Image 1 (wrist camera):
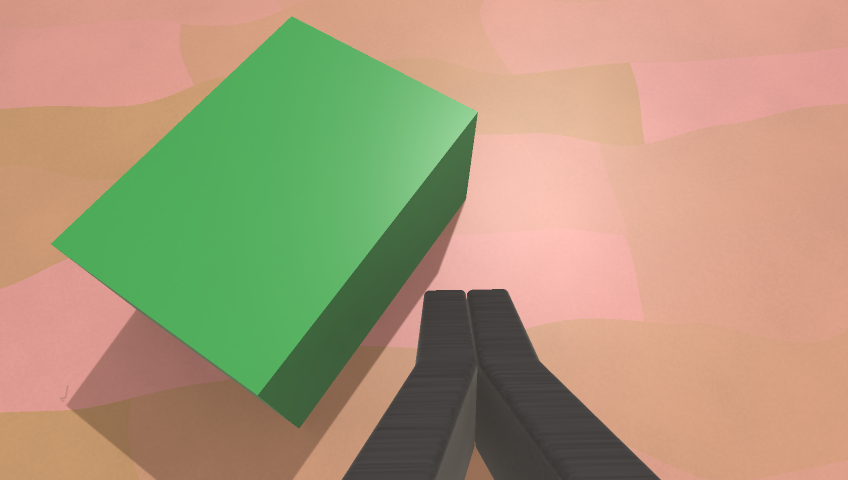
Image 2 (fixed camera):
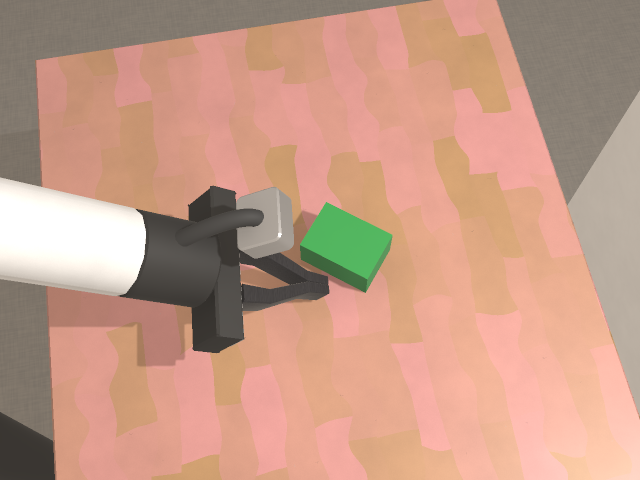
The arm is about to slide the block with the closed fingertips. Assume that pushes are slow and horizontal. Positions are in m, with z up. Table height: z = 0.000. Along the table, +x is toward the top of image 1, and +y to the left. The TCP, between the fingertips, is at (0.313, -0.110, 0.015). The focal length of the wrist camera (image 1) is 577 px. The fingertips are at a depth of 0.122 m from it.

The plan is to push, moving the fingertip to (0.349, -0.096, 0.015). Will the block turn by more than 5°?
Yes
